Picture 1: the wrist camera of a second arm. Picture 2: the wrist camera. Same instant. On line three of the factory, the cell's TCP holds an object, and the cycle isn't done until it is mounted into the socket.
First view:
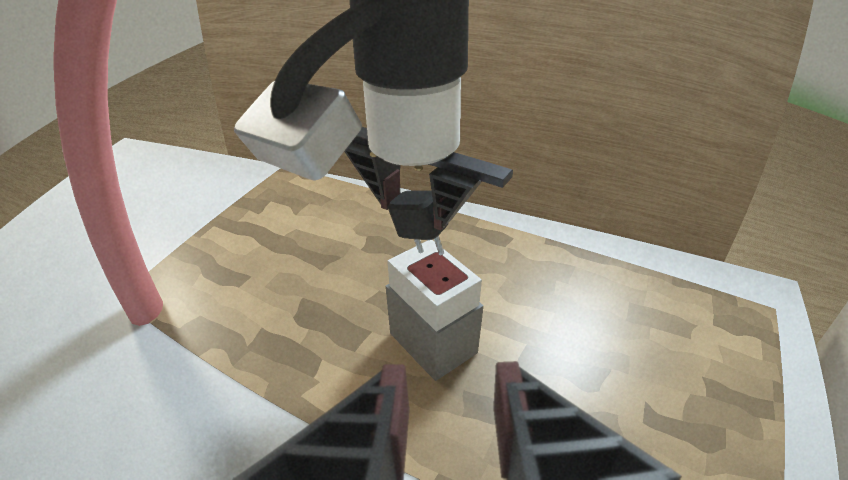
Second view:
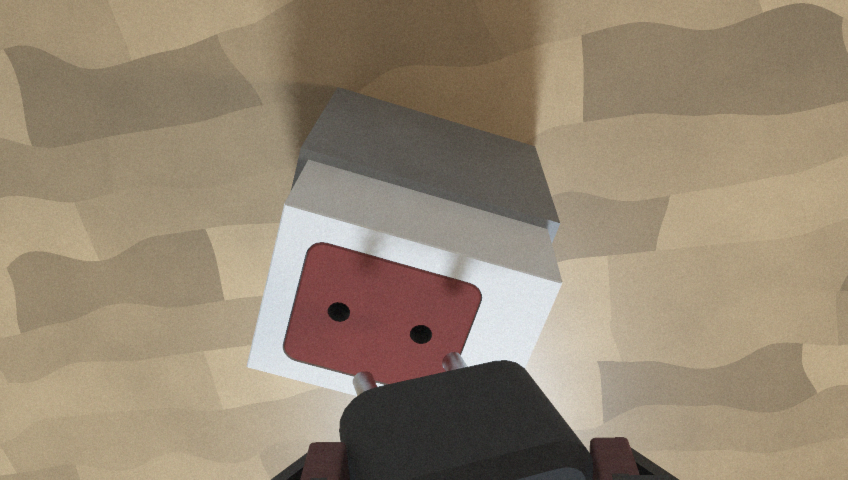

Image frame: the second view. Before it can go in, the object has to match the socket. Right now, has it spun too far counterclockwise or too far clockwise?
counterclockwise
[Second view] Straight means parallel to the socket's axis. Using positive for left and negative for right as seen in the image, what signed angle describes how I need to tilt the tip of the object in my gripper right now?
-18.8°
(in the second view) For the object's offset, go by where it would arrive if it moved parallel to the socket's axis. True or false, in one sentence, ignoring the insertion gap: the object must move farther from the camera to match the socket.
False, it must not move farther from the camera.
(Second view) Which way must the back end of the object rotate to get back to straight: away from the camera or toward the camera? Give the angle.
Away from the camera, 4.1°
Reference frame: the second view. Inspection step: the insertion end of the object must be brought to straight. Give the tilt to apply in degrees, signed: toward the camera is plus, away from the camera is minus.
4.1°
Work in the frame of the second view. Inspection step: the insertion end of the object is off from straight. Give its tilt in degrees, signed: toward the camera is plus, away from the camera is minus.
-4.1°
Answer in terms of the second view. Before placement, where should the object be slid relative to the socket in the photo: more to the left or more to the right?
It should be slid more to the left.
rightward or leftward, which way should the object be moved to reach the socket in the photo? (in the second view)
leftward
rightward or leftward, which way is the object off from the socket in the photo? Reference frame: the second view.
rightward
